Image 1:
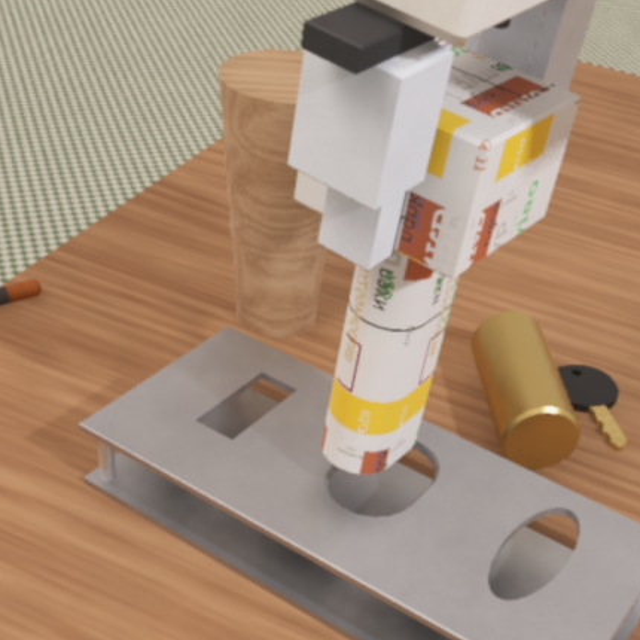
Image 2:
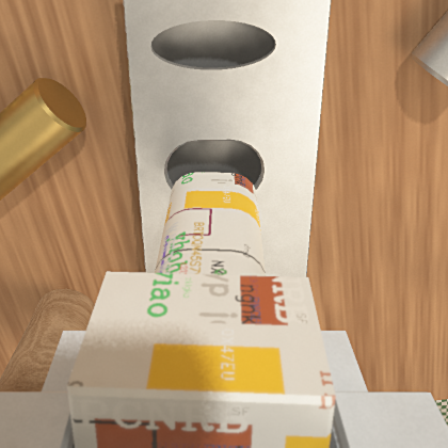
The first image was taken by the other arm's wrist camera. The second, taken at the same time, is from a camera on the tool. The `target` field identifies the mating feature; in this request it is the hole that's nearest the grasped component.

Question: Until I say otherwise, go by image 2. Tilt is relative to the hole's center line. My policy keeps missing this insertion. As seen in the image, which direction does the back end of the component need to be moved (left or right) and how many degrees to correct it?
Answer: Right, 2.3 degrees
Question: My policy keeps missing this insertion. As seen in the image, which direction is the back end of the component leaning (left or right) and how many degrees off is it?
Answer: Left, 2.3 degrees
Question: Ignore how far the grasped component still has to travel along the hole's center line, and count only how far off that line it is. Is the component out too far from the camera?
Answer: Yes
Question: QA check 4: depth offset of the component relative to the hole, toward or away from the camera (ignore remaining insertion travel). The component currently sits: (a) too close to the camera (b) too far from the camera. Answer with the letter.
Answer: b
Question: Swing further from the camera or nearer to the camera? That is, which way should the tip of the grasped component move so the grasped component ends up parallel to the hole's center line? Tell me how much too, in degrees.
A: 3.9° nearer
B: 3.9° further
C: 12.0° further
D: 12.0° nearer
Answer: A
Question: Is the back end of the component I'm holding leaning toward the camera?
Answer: Yes.
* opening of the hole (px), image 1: [382, 473]
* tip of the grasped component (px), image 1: [369, 441]
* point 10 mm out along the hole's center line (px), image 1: [386, 448]
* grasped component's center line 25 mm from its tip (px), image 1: [384, 376]
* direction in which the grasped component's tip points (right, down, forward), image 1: [-0.17, 0.76, 0.62]
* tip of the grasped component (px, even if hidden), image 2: [213, 196]
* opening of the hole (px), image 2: [214, 171]
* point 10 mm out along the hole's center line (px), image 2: [214, 184]
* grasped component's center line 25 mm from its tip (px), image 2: [212, 231]
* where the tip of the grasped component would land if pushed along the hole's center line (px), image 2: [213, 184]
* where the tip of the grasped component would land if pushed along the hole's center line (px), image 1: [366, 464]
